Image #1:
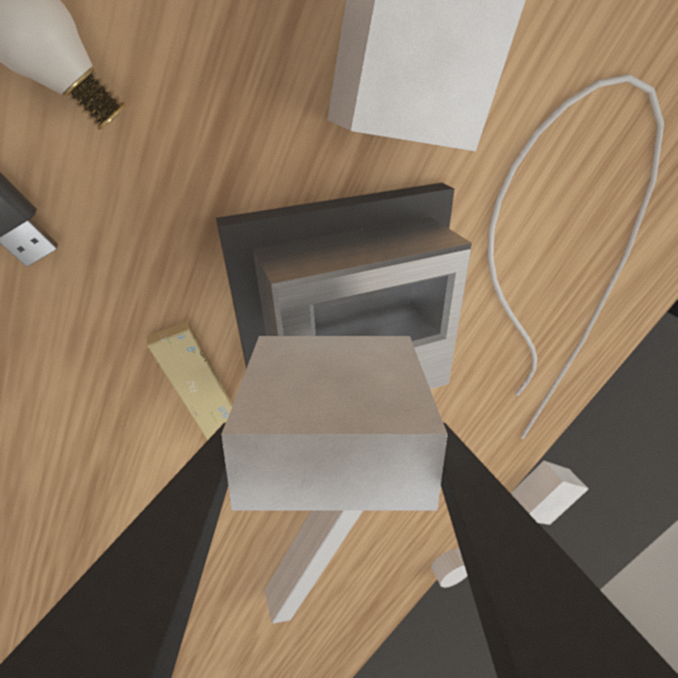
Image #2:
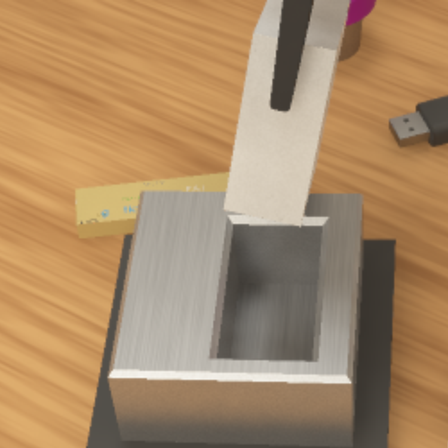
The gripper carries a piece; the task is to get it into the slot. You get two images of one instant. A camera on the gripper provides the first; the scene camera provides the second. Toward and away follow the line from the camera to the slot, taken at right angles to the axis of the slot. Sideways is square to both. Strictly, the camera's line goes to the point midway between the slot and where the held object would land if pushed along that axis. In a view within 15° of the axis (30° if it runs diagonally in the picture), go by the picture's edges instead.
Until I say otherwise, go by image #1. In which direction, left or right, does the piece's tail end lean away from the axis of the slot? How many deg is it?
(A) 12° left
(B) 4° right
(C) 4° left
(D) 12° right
A
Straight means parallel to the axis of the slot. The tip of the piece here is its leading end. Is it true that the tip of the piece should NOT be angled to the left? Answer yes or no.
no
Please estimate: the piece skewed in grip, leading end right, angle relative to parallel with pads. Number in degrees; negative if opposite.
0
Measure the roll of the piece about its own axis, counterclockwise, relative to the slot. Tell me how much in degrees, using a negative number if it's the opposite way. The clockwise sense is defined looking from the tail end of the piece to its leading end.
-4
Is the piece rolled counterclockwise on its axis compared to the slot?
No
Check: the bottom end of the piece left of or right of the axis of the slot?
Left
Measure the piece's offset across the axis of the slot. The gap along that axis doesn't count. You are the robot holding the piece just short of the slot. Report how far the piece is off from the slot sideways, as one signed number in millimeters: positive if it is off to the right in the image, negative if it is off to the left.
-24.7 mm
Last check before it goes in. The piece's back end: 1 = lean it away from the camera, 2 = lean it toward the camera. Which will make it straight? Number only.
1
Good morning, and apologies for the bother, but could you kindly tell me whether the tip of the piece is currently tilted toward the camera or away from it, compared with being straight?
Away
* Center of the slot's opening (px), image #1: (385, 323)
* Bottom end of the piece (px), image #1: (334, 366)
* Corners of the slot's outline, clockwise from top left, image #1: (315, 308), (451, 277), (442, 336), (319, 369)
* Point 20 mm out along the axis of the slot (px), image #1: (409, 352)
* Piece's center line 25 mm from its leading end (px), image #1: (334, 406)
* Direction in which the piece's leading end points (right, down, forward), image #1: [0.00, -0.41, 0.91]
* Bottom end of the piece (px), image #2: (272, 184)
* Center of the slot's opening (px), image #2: (270, 285)
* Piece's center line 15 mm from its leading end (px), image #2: (281, 139)
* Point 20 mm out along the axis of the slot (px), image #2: (267, 238)
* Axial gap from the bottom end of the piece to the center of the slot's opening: 16.0 mm
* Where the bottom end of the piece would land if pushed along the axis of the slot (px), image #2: (274, 222)
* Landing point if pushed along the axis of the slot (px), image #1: (319, 341)
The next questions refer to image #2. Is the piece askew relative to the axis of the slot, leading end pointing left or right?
Left
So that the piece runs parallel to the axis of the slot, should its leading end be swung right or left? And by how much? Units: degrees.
14° right
